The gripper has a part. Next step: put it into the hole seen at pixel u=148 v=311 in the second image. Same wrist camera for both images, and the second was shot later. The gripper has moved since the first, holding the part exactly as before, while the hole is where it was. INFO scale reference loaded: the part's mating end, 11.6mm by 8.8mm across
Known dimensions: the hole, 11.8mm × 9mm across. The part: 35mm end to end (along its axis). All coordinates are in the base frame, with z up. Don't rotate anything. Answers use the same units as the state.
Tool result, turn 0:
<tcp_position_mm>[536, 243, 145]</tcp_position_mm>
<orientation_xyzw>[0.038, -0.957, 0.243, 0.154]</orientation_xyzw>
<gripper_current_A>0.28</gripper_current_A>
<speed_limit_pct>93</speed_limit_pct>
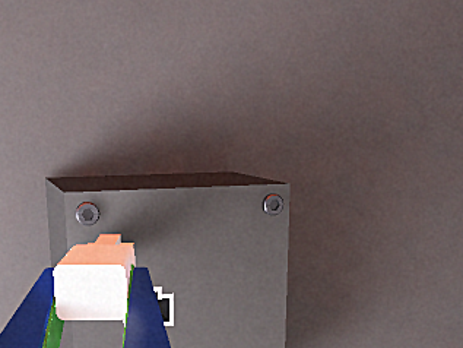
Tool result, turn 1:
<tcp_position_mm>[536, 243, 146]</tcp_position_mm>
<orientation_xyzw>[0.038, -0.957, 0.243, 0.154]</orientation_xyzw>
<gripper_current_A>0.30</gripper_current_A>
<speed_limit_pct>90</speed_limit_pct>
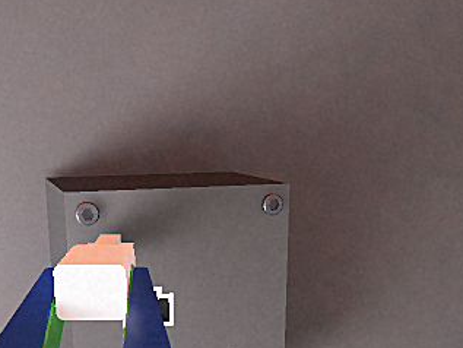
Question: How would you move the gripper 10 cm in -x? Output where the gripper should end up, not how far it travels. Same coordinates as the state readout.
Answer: [436, 243, 146]
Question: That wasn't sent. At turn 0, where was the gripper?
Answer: [536, 243, 145]
